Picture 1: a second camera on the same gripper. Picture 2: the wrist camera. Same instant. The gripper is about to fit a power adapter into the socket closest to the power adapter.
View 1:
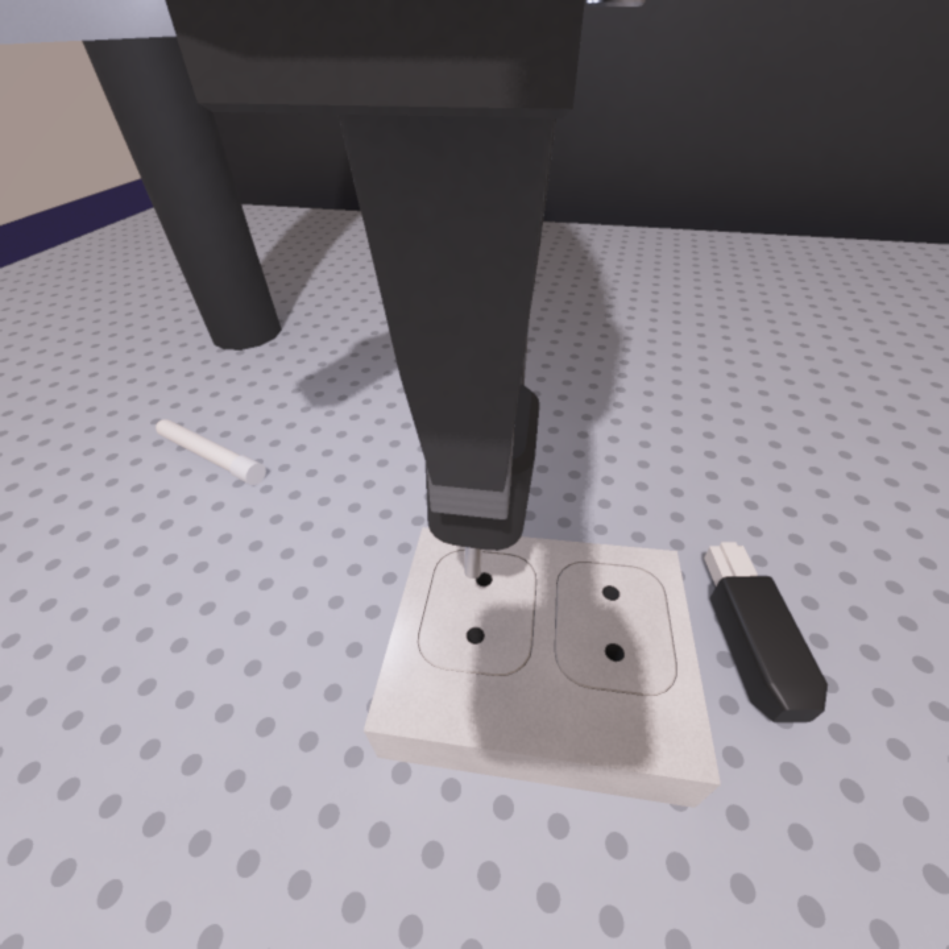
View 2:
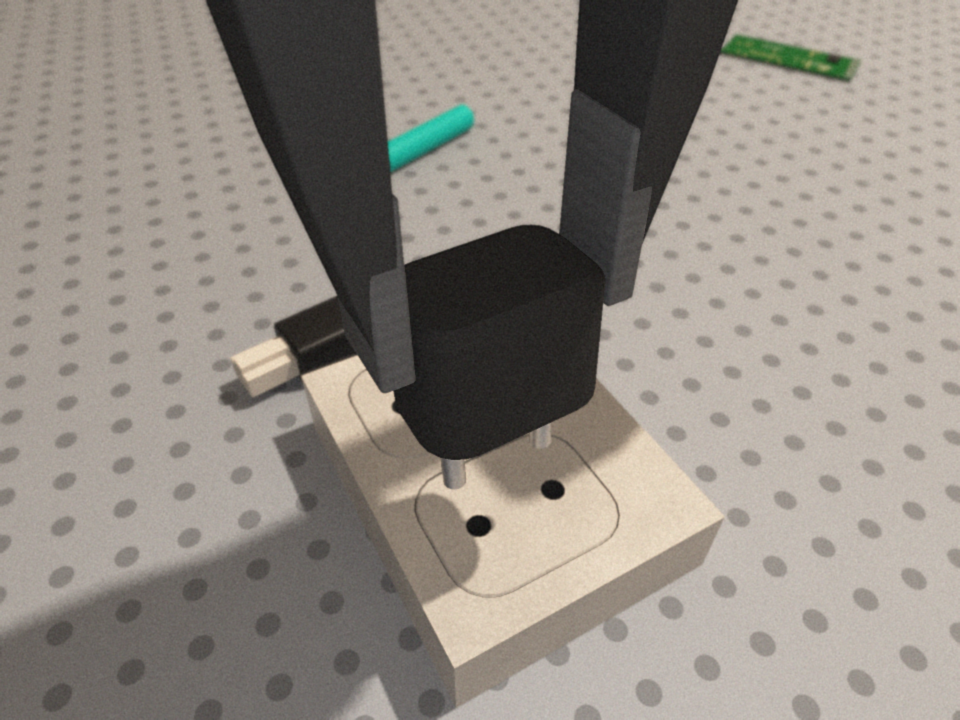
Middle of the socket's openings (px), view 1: [479, 606]

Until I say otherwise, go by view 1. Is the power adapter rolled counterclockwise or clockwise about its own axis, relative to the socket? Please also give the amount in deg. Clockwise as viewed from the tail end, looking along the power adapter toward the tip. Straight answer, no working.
0 deg

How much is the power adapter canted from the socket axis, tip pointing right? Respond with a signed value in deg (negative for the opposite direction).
-4

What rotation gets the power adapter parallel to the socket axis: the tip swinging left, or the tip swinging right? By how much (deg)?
Right, 4 deg

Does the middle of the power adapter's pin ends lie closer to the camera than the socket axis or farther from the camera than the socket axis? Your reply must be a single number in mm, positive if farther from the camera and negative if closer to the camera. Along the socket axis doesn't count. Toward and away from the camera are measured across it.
+5.9

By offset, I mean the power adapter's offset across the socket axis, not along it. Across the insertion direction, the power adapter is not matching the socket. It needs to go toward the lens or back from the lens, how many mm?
Toward the lens, 5.9 mm.
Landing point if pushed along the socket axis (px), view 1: [479, 589]
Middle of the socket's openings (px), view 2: [516, 507]
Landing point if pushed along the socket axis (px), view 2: [495, 522]
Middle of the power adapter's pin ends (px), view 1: [477, 545]
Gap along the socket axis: 21.8 mm
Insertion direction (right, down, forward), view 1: [0.03, 0.72, 0.69]
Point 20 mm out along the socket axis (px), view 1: [478, 566]
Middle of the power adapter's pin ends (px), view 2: [498, 461]
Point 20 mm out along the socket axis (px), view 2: [521, 451]
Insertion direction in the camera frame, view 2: [-0.01, 0.70, 0.71]
